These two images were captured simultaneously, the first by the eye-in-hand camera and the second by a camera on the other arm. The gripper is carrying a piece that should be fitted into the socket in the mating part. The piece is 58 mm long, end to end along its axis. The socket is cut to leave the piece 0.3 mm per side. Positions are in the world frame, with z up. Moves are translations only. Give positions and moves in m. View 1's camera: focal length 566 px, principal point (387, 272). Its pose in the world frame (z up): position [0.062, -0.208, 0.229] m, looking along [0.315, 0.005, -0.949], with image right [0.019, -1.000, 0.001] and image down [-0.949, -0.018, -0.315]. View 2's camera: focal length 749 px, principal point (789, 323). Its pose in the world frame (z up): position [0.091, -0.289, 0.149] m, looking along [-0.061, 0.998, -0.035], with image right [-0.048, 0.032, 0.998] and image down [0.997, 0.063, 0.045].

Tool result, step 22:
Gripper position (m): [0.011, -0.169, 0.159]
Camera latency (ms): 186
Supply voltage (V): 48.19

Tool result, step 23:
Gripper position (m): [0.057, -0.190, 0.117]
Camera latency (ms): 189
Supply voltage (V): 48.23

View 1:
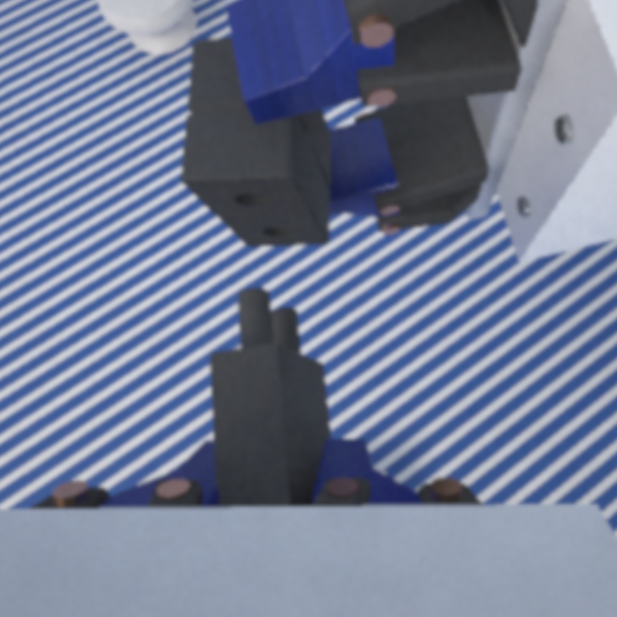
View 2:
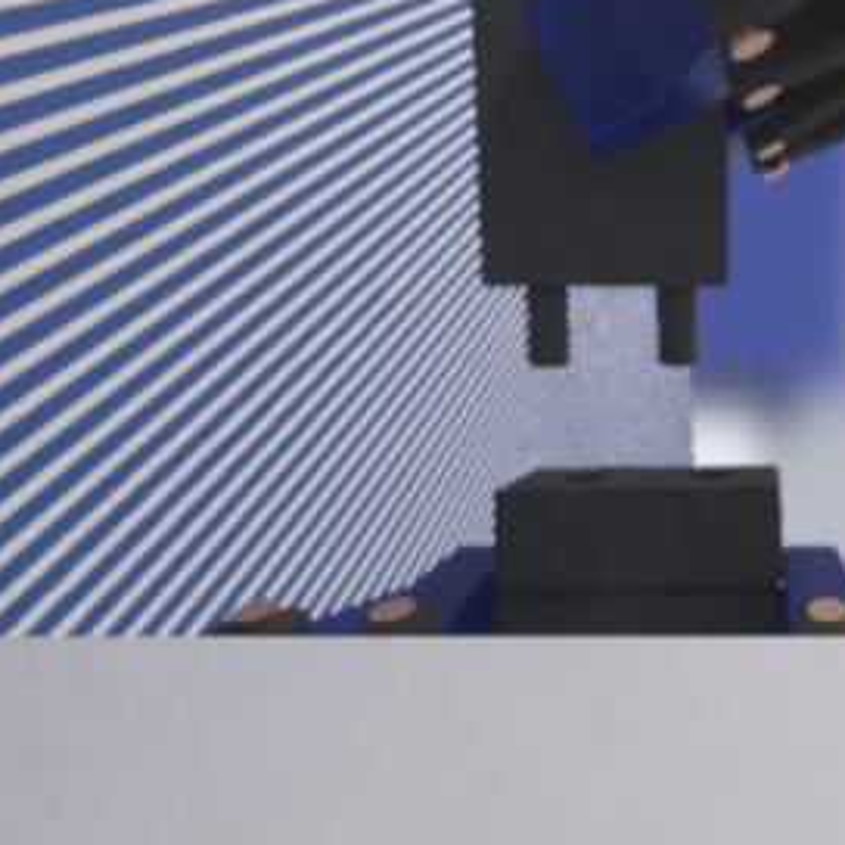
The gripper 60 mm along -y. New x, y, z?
[0.057, -0.250, 0.117]
